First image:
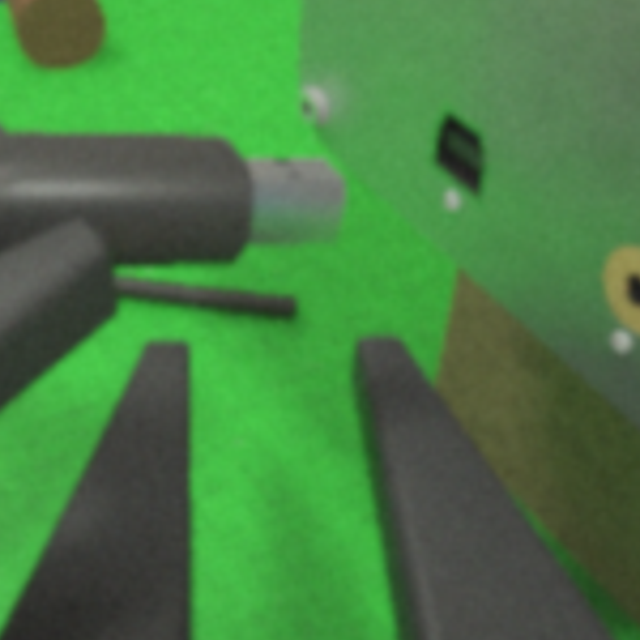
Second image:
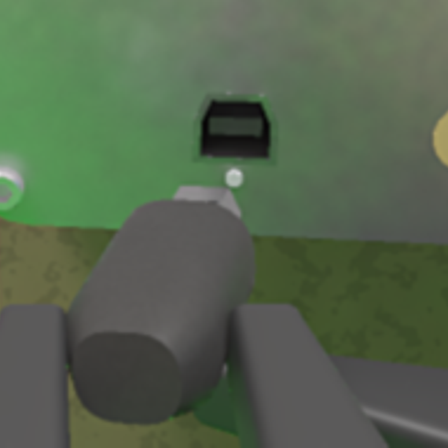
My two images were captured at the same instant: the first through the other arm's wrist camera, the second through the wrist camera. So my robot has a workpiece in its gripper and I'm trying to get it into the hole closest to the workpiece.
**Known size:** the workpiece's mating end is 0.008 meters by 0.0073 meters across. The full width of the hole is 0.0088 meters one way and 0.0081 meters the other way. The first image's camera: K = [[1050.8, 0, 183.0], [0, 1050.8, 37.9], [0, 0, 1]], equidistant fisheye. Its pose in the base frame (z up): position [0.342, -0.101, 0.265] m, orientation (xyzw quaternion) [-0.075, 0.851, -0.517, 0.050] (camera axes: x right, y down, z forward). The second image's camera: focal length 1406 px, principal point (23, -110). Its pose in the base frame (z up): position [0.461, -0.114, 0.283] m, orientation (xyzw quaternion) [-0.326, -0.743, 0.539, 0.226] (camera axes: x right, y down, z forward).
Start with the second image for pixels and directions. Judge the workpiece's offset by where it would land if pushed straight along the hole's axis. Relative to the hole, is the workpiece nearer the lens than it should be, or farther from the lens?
Farther
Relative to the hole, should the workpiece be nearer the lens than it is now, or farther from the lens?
Nearer
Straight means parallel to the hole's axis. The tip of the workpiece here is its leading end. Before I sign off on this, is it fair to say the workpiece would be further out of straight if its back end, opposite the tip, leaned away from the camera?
No
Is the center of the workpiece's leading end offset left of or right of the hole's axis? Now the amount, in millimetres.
3.9 mm left
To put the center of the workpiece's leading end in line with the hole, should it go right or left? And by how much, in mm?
3.9 mm right
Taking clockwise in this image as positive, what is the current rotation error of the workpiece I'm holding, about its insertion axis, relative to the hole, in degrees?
-5.7°
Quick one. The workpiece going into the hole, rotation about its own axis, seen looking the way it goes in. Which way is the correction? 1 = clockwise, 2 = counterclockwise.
1
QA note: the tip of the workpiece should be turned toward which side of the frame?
Left
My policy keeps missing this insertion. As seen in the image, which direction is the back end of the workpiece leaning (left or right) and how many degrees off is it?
Left, 9.9 degrees
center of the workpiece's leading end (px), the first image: (329, 196)
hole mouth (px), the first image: (460, 152)
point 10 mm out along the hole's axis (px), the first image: (391, 176)
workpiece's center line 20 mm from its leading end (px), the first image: (158, 199)
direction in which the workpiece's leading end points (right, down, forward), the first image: [0.95, 0.04, 0.32]
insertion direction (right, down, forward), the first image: [0.89, -0.21, 0.40]
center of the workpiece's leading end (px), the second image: (206, 216)
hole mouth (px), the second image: (235, 129)
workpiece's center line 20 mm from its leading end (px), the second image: (173, 284)
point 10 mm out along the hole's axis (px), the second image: (238, 169)
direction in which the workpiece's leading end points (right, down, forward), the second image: [0.29, -0.12, 0.95]
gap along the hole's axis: 15.6 mm
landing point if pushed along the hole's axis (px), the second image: (204, 150)
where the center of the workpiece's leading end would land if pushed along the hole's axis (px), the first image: (437, 159)
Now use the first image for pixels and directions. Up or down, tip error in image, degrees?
Down 15.4°
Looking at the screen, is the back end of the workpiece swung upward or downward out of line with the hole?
upward
